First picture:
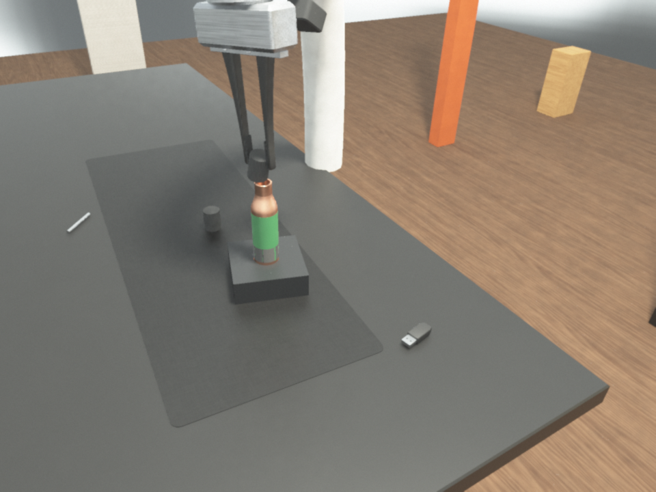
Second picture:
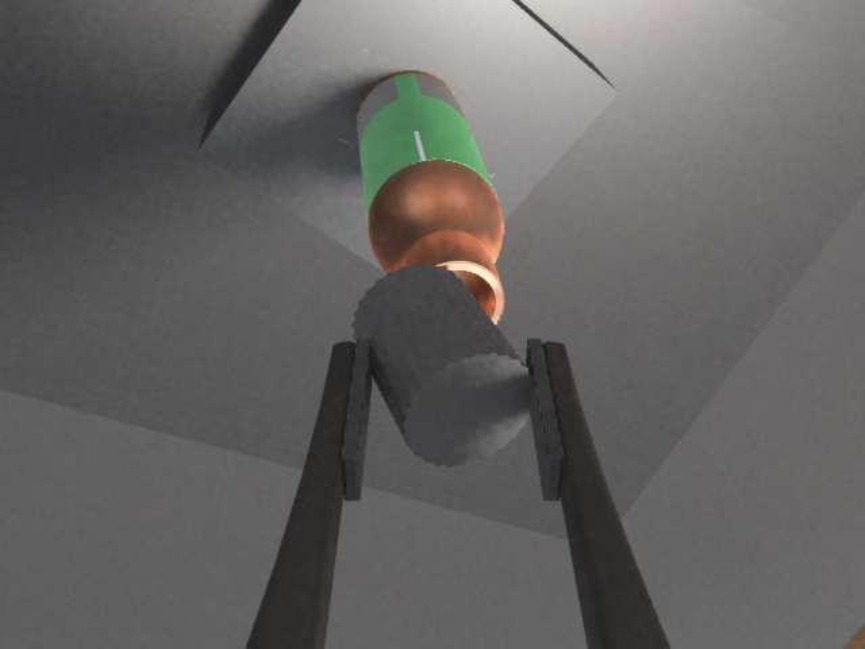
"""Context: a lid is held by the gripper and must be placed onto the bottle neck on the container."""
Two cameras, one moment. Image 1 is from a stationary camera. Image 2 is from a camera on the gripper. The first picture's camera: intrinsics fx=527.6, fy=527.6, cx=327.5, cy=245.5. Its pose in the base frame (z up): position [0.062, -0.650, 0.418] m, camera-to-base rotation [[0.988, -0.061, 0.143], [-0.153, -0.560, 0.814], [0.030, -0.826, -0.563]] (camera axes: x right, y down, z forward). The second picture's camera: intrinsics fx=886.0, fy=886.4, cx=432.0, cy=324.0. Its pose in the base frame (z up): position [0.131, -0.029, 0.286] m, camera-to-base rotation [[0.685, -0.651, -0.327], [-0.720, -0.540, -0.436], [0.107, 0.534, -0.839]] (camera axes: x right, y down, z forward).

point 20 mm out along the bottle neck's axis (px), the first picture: (262, 166)
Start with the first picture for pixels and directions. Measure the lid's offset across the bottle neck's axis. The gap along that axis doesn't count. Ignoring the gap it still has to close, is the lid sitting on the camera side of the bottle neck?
No
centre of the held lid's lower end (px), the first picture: (257, 176)
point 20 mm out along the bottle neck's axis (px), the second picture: (469, 363)
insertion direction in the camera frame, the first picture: [-0.03, 0.83, 0.56]
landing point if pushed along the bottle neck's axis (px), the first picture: (257, 179)
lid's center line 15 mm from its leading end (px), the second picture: (439, 362)
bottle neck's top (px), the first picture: (263, 182)
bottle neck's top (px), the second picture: (455, 306)
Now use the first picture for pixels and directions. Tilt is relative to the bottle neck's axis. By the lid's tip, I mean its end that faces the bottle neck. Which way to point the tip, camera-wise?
Toward the camera.
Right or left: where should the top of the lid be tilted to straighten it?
left
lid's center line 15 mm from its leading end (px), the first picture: (258, 165)
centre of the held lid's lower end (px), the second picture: (411, 317)
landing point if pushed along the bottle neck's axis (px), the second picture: (410, 306)
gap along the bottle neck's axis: 4 mm
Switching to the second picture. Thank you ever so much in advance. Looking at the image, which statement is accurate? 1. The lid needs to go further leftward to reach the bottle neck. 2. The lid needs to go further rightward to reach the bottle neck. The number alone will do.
2
